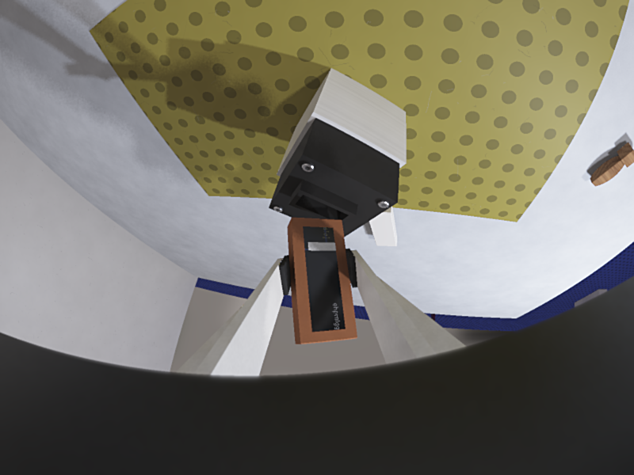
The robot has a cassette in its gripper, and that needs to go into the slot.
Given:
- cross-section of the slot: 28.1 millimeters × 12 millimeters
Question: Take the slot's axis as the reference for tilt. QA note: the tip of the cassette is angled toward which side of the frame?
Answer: Left

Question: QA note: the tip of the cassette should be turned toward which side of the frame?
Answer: Right

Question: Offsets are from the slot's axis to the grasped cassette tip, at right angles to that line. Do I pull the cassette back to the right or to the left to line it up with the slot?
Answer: right

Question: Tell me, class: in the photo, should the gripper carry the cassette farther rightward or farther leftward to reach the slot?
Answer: It should carry it farther rightward.

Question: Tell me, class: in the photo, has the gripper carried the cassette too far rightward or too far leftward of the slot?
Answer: It has carried it too far leftward.

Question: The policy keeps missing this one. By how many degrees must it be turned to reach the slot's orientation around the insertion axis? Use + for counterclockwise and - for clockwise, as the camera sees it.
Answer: -8°

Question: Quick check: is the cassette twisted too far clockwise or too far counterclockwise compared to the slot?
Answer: counterclockwise

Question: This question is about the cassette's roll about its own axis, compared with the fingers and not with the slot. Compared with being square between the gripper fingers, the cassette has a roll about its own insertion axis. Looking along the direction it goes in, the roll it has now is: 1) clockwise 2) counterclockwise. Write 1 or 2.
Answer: 1

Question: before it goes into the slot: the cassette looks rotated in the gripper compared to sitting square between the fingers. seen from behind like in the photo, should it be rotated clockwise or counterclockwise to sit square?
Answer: counterclockwise
